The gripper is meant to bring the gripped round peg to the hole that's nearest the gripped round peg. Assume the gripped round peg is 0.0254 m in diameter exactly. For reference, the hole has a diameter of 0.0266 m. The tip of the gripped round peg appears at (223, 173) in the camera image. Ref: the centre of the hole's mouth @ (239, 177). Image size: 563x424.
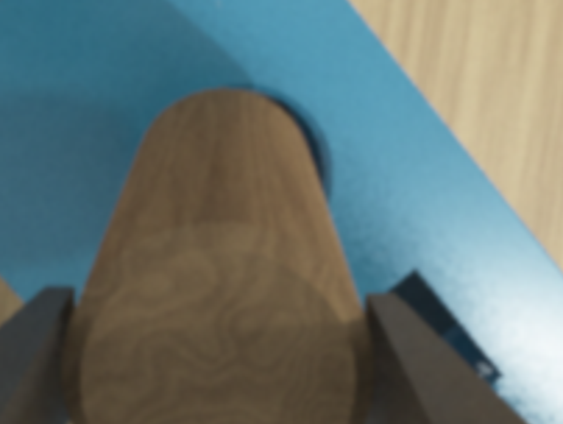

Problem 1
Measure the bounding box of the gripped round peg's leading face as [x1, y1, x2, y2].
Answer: [147, 98, 298, 246]

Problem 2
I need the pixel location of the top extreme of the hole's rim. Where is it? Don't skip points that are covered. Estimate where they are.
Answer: (239, 91)

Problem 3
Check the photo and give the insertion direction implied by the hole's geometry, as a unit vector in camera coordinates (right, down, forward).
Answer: [-0.14, -0.17, 0.98]

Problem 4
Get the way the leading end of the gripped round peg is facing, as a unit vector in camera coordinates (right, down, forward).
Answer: [-0.01, -0.14, 0.99]

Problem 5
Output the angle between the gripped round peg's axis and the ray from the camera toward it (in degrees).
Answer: 11.6°

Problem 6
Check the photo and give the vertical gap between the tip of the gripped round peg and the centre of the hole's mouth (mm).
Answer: 8.3 mm

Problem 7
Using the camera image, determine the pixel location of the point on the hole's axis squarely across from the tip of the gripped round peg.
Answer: (247, 190)

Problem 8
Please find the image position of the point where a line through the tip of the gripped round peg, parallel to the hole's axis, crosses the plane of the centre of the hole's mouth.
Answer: (216, 161)

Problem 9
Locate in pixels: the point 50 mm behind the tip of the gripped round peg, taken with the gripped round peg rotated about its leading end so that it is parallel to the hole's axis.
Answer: (280, 280)

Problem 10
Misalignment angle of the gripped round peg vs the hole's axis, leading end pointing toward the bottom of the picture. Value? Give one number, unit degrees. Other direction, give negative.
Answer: 1.5

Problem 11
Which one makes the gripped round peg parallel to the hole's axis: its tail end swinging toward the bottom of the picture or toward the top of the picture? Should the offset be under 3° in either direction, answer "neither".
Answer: neither

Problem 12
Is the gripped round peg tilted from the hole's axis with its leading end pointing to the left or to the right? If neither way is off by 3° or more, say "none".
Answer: right

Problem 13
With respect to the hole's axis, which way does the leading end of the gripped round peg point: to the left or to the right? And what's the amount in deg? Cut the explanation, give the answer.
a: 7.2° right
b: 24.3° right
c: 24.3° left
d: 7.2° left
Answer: a

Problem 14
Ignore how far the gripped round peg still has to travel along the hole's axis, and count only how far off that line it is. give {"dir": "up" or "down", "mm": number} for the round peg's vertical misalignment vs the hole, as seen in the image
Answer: {"dir": "up", "mm": 2.6}

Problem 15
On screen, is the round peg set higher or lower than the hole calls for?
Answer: higher
